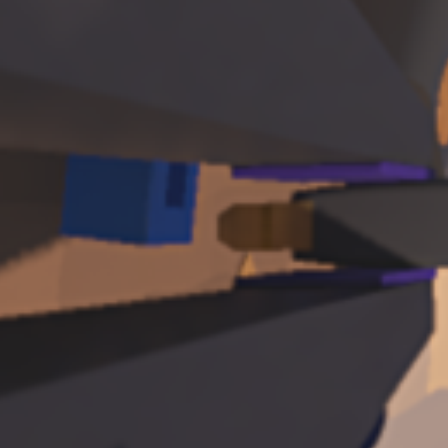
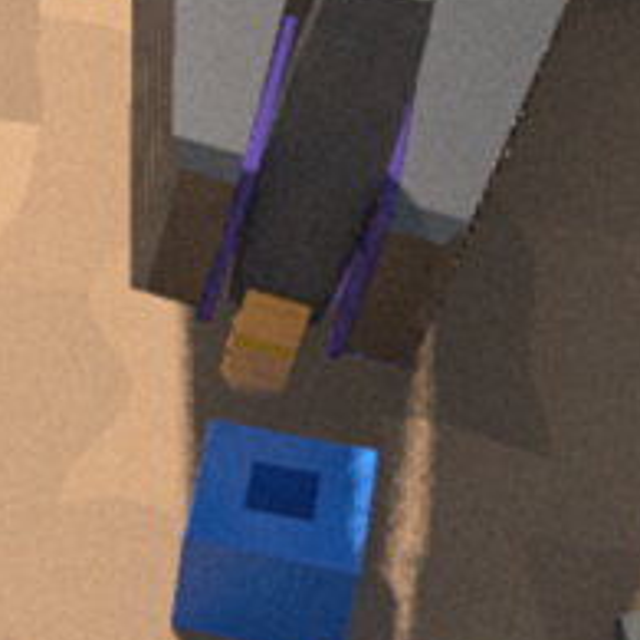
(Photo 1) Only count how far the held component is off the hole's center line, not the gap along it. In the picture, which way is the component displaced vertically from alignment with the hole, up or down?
Down
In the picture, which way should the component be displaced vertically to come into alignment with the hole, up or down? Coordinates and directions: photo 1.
Up
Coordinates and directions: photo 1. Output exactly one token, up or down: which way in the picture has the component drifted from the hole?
down
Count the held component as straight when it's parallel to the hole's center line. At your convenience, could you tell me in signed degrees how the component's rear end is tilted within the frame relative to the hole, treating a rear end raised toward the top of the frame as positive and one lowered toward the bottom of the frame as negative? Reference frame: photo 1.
+7°
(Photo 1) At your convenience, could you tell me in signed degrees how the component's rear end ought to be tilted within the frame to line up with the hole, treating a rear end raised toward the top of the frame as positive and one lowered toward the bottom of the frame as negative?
-7°
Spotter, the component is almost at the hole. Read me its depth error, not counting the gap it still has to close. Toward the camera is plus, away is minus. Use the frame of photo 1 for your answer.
+4 mm
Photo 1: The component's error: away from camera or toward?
Toward the camera.
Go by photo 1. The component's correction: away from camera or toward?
Away from the camera.
